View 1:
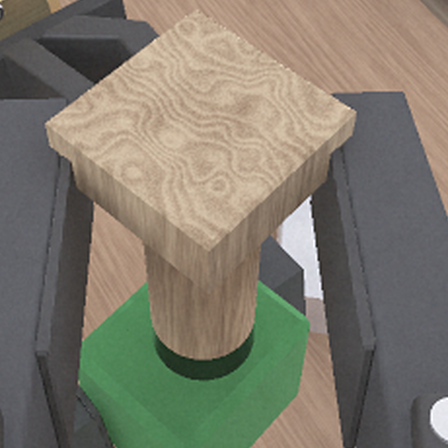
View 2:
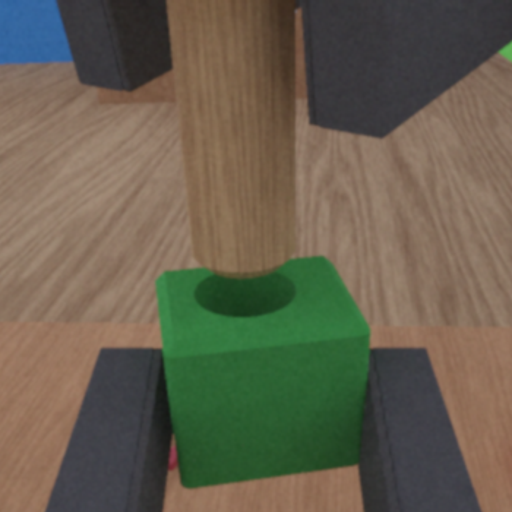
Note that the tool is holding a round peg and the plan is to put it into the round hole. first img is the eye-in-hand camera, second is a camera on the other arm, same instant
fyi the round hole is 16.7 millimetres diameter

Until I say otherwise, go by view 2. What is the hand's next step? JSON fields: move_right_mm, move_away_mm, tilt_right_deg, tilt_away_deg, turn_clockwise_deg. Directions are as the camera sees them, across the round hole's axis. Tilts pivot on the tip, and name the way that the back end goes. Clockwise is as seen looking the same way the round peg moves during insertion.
{"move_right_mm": -0.1, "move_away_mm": -0.1, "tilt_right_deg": 0, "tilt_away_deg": 0, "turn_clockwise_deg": 0}
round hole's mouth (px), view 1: [203, 332]
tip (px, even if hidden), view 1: [202, 317]
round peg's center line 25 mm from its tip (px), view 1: [202, 232]
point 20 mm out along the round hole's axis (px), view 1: [201, 270]
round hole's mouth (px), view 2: [245, 291]
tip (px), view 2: [244, 260]
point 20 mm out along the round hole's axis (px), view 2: [239, 169]
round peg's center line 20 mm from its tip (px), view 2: [237, 130]
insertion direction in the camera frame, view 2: [0.02, 0.80, 0.60]
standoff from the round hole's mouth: 5.5 mm
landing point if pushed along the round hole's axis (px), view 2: [245, 291]
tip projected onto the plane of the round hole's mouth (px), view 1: [203, 332]
